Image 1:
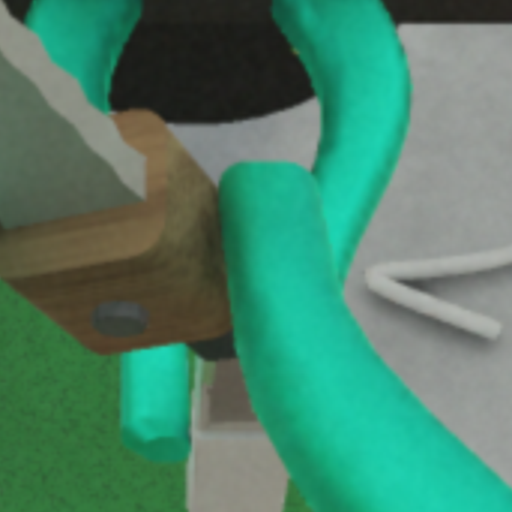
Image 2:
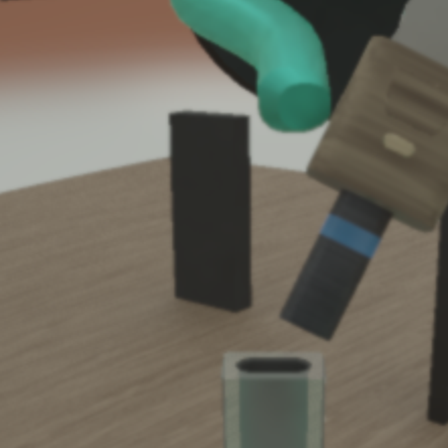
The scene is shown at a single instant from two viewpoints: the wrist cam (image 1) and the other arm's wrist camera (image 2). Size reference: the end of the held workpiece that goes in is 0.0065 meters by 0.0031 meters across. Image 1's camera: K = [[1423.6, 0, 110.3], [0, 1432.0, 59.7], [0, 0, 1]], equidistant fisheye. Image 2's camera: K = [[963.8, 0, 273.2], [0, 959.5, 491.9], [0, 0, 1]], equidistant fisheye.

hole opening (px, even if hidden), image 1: (258, 301)
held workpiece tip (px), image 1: (229, 344)
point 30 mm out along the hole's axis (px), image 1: (285, 69)
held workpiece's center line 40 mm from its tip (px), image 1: (29, 149)
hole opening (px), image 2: (273, 365)
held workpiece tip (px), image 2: (304, 329)
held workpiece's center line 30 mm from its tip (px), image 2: (421, 94)
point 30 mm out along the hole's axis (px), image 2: (273, 82)
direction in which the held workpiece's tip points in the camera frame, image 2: [-0.44, 0.87, 0.22]
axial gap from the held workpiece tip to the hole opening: 1.6 mm
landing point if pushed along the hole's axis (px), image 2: (303, 342)
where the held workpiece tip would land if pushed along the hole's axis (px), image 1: (228, 354)
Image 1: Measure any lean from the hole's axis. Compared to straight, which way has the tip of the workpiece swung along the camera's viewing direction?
Away from the camera
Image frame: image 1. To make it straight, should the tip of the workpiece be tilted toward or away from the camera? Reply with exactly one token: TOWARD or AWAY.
TOWARD
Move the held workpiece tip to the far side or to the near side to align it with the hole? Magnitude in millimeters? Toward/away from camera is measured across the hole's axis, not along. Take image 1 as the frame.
far side, 7.2 mm
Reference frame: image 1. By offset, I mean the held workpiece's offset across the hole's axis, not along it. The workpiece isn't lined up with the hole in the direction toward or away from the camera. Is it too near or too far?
Too near
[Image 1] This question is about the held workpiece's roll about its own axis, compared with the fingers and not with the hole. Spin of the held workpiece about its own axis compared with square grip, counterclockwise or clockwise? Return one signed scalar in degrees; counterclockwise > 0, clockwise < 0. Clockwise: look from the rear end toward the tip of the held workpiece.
-1
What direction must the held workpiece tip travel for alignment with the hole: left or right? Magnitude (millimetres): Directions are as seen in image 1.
right, 2.3 mm
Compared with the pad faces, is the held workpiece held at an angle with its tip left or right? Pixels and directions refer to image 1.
right
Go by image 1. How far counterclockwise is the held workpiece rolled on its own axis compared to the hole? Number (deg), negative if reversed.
-5
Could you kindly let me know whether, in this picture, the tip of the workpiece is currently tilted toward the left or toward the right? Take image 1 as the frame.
The tip is tilted toward the right.
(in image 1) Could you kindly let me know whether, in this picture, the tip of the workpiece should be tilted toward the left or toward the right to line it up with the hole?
The tip should be tilted toward the left.
